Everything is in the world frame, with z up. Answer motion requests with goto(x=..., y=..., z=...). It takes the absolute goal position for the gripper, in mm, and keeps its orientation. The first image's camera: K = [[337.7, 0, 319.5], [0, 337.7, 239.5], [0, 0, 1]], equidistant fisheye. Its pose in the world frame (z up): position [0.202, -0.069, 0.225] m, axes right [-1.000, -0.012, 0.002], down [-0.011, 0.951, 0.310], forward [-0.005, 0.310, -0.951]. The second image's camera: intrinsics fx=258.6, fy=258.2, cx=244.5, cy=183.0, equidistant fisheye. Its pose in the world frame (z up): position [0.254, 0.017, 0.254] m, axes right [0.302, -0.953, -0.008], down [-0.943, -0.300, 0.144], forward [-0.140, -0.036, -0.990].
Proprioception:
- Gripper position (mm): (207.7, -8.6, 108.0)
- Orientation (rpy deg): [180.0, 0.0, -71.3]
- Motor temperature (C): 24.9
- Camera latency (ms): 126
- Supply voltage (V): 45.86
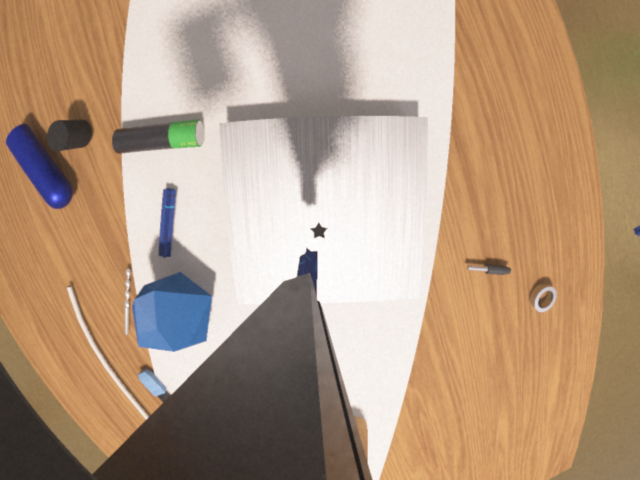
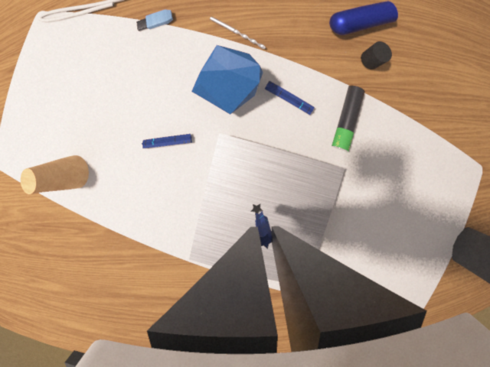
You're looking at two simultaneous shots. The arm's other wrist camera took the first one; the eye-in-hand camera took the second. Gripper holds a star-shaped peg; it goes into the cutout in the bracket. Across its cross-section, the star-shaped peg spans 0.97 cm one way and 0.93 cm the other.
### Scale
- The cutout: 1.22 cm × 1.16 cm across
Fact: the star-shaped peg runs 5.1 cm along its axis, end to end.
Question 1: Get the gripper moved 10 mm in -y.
goto(x=207.7, y=-18.6, z=108.0)
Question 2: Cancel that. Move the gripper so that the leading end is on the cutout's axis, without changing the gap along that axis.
goto(x=203.1, y=-8.9, z=108.0)
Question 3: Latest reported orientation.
[180.0, 0.0, -71.3]
